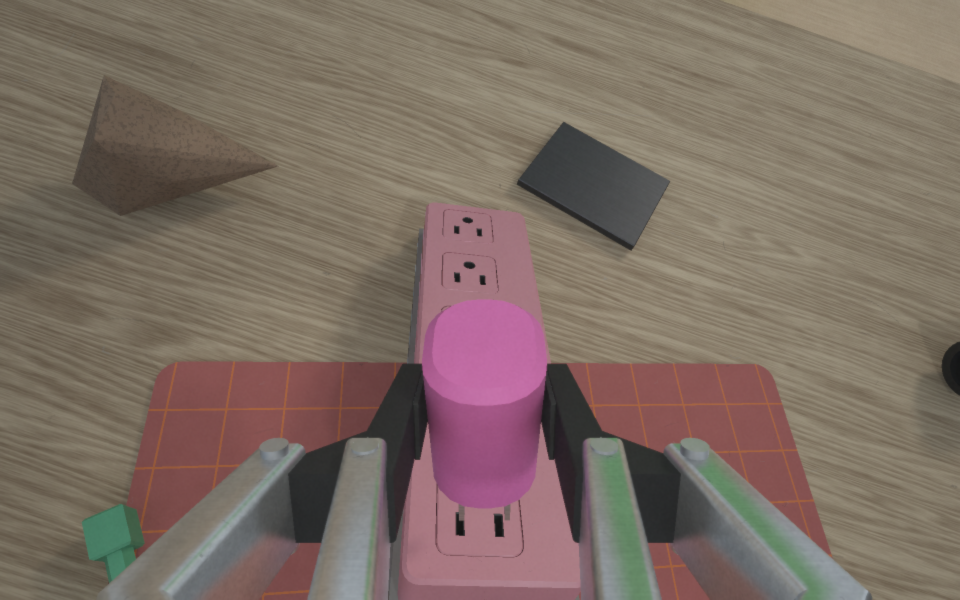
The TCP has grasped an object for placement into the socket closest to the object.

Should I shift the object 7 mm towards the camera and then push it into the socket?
Not yet. That move goes the wrong way. Swing the object's back end 10 degrees right, pivoting on its tip. Roll it 3 degrees counterclockwise, as seen from its back end. Shift the object 7 mm away from the camera. Then push it straight in.
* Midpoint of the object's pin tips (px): (484, 494)
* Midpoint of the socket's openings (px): (478, 509)
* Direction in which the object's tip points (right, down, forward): [0.00, 0.78, 0.63]
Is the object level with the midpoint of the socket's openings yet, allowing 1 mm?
No
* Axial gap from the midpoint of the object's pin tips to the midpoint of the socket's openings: 22 mm
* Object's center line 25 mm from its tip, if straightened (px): (500, 445)
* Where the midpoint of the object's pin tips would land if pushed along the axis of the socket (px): (473, 529)
